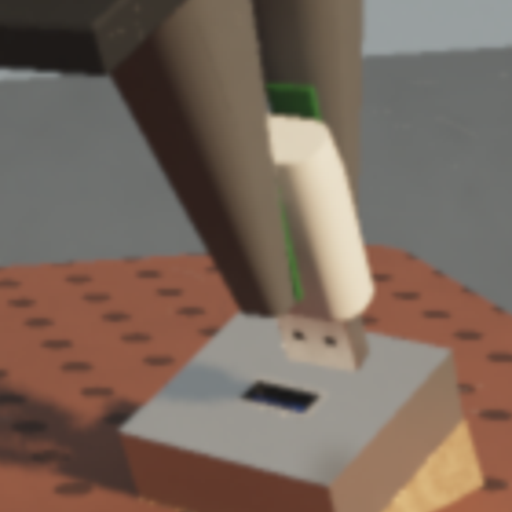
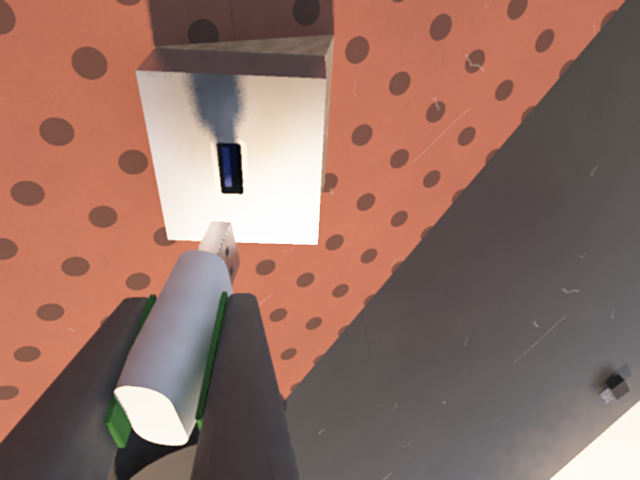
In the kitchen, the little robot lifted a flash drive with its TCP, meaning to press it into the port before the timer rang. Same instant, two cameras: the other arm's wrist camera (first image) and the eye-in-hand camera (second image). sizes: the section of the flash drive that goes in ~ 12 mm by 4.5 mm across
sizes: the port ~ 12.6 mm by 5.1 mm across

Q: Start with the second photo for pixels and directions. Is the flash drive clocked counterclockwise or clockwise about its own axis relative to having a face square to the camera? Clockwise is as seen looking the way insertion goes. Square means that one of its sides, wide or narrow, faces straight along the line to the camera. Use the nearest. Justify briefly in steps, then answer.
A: Across its tip, its midline runs from (216, 241) to (236, 242)
Square to the camera, that would run from (216, 238) to (236, 246)
So it's rolled about 26° counterclockwise
Answer: counterclockwise

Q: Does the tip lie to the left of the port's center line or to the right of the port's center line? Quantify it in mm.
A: 2.7 mm right

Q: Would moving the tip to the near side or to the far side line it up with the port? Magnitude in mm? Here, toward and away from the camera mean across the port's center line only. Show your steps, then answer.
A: The second photo: tip at (226, 242), port at (230, 169)
The first photo: tip at (329, 356), port at (280, 396)
Let g be the gap along the axis, d the offset away from the second photo's camera, and s the offset to the right in the second photo
s ≈ 2.7 mm
In the second photo it looks 15.0 mm out along the axis: 0.52 g + 0.85 d - 0.02 s = 15.0
In the first photo it looks 4.1 mm out along the axis: 0.83 g - 0.47 d + 0.31 s = 4.1
Solving: g = 10.4 mm, d = 11.4 mm
Answer: 11.4 mm to the near side

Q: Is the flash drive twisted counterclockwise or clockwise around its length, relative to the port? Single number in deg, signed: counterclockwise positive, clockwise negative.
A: 5

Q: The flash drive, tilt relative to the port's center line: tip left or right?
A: right

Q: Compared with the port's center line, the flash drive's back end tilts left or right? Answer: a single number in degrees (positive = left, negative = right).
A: 7

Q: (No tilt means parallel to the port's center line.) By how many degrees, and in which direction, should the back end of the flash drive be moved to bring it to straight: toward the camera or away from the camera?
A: 5°, toward the camera

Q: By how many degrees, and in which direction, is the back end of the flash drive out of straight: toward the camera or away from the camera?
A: 5°, away from the camera
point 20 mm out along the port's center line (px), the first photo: (254, 287)
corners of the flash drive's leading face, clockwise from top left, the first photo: (300, 339), (371, 352), (358, 373), (287, 360)
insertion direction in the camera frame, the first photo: [0.21, 0.69, 0.69]
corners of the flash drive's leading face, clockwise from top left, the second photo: (210, 219), (232, 220), (241, 263), (221, 262)
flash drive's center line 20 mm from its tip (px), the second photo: (195, 315)
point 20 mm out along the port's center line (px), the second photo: (215, 225)
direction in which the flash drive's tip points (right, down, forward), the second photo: [0.13, -0.66, 0.74]
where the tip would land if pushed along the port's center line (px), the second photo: (232, 213)
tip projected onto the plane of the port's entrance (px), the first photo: (340, 412)
